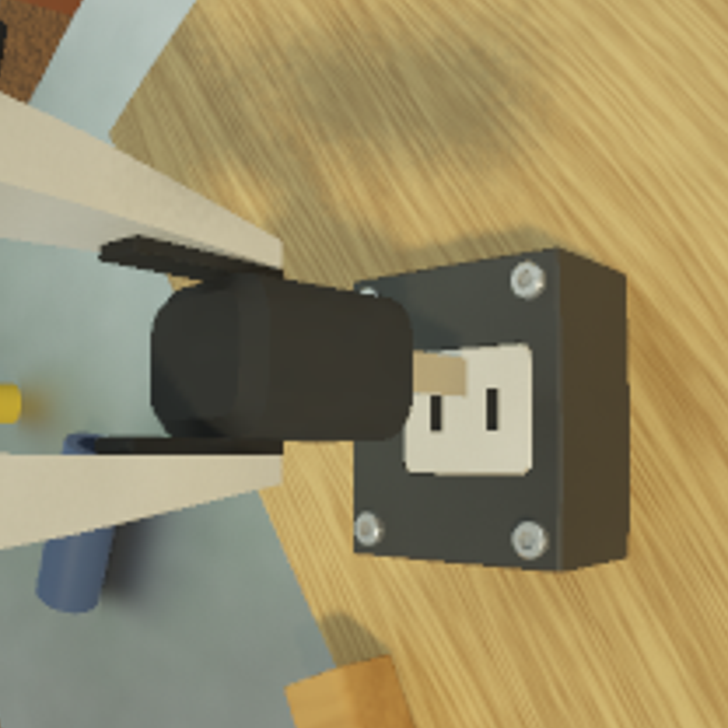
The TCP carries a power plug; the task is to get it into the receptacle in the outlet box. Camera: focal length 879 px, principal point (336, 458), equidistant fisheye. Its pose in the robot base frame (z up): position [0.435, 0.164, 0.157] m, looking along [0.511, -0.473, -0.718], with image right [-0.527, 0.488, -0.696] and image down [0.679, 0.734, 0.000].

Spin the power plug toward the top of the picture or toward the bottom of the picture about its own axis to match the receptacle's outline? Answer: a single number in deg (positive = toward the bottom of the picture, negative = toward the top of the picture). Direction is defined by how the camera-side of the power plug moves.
0
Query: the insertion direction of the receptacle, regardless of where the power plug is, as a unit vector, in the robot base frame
[0.00, 0.00, -1.00]
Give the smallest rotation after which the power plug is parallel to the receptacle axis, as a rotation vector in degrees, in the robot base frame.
[-2, -2, 0]
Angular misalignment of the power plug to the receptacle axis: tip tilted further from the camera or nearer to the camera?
nearer
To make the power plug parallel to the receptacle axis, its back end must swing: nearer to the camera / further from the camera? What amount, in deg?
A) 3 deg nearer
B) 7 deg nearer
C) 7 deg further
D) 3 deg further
A
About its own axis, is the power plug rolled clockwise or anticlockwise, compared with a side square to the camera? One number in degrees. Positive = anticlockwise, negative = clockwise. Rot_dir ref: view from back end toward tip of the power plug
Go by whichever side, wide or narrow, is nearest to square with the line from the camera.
8
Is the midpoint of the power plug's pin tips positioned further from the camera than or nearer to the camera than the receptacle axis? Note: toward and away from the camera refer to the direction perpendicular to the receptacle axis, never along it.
nearer
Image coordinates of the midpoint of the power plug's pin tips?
(435, 380)
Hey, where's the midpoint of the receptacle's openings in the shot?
(463, 410)
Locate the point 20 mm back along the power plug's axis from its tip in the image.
(350, 371)
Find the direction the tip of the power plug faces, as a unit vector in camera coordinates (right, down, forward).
[0.73, 0.00, 0.69]
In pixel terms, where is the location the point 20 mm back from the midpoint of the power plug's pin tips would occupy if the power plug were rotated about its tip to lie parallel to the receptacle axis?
(355, 371)
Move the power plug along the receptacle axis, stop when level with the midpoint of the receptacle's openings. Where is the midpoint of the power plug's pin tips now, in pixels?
(476, 385)
